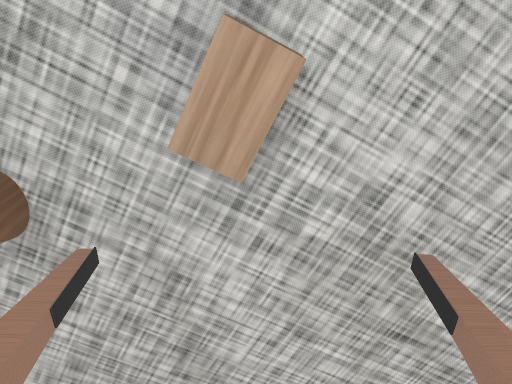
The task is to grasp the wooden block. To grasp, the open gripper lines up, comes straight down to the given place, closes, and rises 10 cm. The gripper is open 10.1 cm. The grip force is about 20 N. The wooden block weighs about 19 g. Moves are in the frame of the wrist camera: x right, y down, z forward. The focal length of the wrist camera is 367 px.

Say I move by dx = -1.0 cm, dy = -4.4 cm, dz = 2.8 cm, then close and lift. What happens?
It's held firmly, and lifts cleanly.
